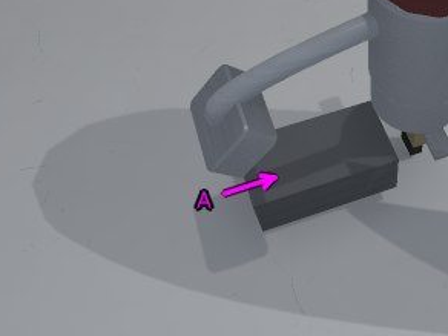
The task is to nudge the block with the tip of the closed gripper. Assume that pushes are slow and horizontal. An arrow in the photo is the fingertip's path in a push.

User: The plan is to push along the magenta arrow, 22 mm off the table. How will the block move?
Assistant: It slides along with almost no turn.
